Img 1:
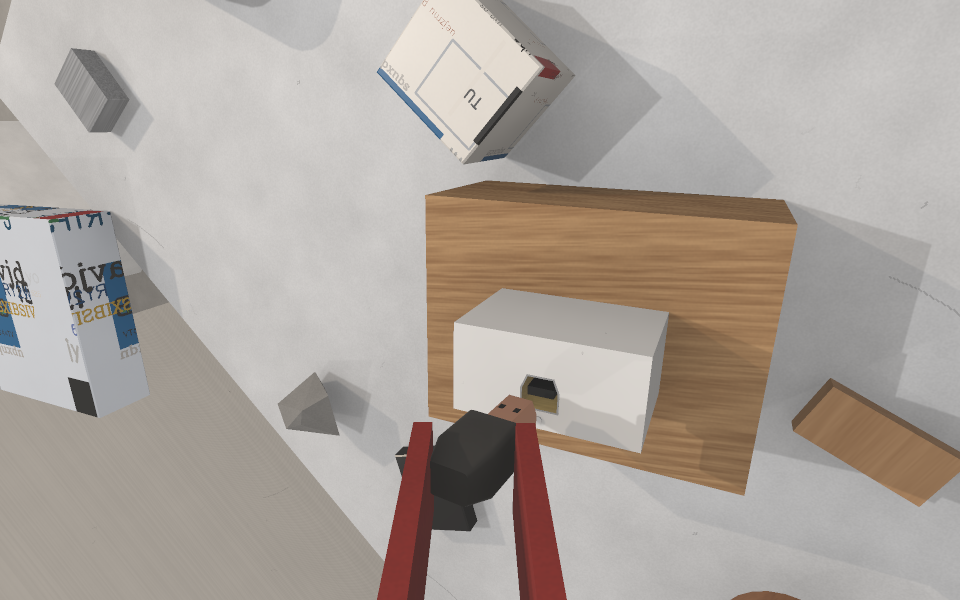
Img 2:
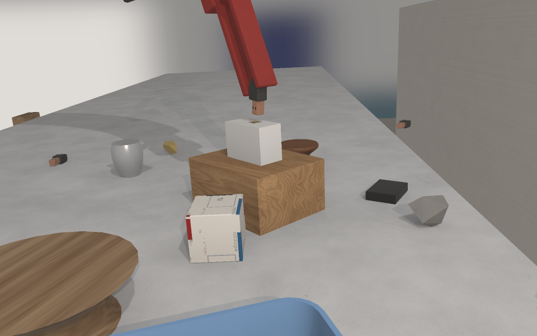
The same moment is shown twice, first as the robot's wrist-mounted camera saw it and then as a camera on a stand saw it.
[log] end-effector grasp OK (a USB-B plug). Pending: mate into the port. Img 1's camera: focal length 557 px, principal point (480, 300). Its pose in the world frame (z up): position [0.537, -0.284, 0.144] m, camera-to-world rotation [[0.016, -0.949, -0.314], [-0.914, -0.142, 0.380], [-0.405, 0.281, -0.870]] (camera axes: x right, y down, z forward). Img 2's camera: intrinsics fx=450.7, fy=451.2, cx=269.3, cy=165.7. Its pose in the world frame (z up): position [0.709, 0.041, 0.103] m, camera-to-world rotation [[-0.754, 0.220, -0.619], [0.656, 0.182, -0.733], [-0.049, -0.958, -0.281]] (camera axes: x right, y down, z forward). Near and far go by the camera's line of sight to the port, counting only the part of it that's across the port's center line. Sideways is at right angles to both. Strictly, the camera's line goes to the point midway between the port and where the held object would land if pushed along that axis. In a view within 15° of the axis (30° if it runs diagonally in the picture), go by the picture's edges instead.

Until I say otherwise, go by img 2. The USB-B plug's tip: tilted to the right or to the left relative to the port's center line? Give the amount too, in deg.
left, 3.8 deg

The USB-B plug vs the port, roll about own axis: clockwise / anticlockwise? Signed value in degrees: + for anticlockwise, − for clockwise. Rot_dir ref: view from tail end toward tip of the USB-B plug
0.0

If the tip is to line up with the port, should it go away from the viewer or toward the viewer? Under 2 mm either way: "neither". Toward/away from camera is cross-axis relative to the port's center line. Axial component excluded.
neither

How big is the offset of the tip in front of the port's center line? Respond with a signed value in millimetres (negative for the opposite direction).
0.6

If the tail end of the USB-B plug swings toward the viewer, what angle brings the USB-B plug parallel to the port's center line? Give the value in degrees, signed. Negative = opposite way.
-4.5

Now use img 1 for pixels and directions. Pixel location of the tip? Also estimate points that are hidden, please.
(520, 411)

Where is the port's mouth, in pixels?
(539, 394)

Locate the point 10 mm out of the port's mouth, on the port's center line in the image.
(524, 414)

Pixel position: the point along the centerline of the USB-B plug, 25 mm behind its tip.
(461, 470)

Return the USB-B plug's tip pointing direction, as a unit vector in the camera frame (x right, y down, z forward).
[0.50, -0.27, 0.83]

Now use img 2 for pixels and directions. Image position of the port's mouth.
(254, 122)

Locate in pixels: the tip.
(257, 114)

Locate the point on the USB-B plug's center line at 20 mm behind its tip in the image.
(257, 90)

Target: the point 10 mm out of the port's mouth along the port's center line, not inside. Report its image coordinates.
(254, 110)

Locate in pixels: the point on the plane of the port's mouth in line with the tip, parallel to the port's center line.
(258, 122)

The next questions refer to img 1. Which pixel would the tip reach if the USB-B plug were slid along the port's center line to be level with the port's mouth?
(530, 398)
